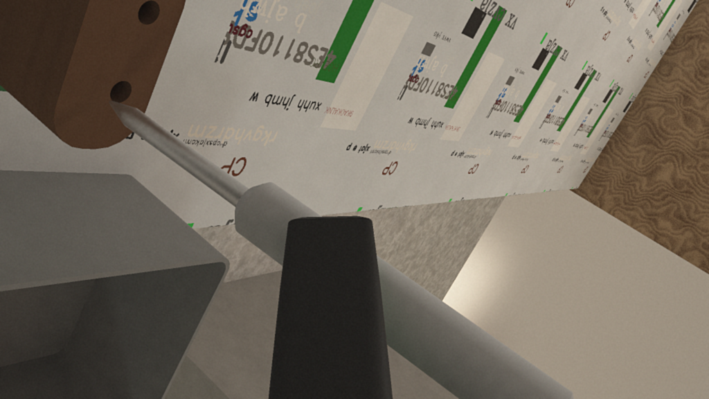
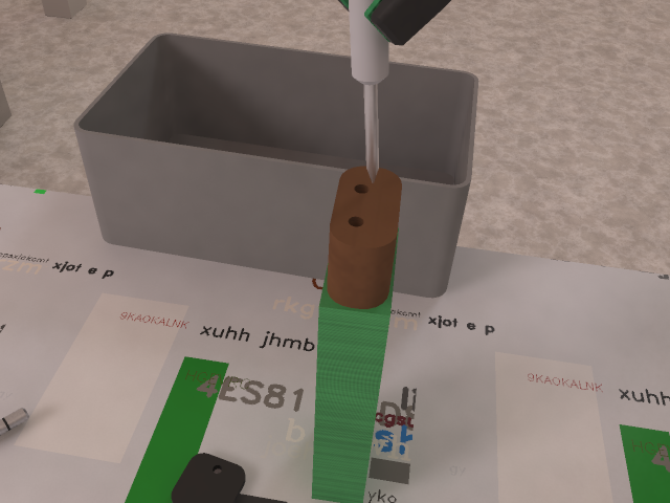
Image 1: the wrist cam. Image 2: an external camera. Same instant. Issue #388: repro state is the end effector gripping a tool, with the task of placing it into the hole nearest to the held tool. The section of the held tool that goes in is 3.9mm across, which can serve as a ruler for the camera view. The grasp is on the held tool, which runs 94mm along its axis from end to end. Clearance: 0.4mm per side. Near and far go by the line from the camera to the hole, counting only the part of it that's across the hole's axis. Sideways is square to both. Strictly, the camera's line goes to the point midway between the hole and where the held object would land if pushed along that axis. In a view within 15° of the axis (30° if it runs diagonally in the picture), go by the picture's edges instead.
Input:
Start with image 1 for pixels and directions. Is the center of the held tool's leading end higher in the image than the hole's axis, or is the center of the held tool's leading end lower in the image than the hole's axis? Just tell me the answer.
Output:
lower

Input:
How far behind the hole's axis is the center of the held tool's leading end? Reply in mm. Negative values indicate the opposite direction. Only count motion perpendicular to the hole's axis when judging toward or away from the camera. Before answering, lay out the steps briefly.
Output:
Image 1: tip at [109, 101], hole at [121, 91]
Image 2: tip at [373, 182], hole at [361, 188]
Let g be the gap along the axis, d the offset away from image 1's camera, and s the offset downward in image 1
s ≈ 2.7 mm
In image 1 it looks -0.4 mm out along the axis: 0.7 g + 0.71 d - 0.01 s = -0.4
In image 2 it looks 3.3 mm across the axis (right is positive): -0.86 d + 0.5 s = 3.3
Solving: g = 1.8 mm, d = -2.3 mm
Final answer: -2.3

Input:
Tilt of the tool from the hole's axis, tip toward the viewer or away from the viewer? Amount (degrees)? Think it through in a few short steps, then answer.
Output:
Tip at [109, 101]
50 mm back along its center line: [318, 253]
If it were straight, that would be at [301, 257]
The difference has a component of 12.5 px away from the viewer
At about 2.67 px/mm, that's 12.5 / 2.67 = 4.7 mm
Its rear end leans asin(4.7 / 50) = 5° that way, so its tip points toward the viewer
Final answer: toward, 5 degrees

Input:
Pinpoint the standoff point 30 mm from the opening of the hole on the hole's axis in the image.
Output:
[225, 174]

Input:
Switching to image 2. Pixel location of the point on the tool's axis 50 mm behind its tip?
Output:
[369, 25]

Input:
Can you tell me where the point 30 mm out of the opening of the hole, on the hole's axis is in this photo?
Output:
[369, 102]

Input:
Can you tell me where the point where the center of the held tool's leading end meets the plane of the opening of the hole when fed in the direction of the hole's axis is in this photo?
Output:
[372, 187]

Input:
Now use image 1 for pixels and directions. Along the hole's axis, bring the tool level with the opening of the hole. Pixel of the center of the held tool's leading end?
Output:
[104, 97]

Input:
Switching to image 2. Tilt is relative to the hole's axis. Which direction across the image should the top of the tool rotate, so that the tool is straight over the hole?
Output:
Right
